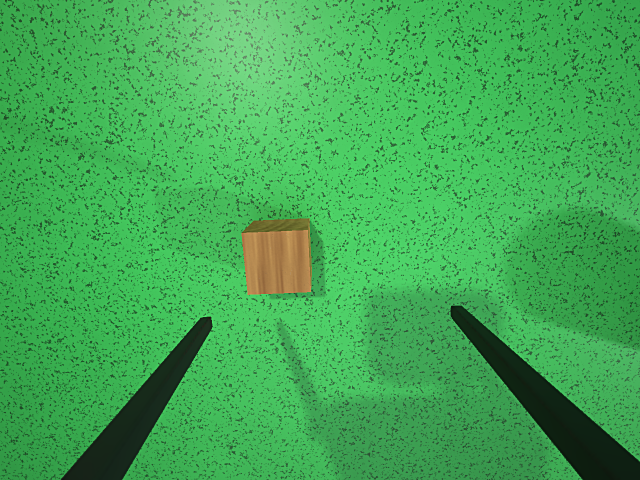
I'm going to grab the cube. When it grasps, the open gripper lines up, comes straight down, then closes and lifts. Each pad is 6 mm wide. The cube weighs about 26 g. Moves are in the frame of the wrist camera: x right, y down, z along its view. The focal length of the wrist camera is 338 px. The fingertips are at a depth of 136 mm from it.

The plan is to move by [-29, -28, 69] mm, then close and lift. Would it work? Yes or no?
Yes

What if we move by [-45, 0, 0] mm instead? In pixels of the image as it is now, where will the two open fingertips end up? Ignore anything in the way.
[100, 321] and [338, 310]
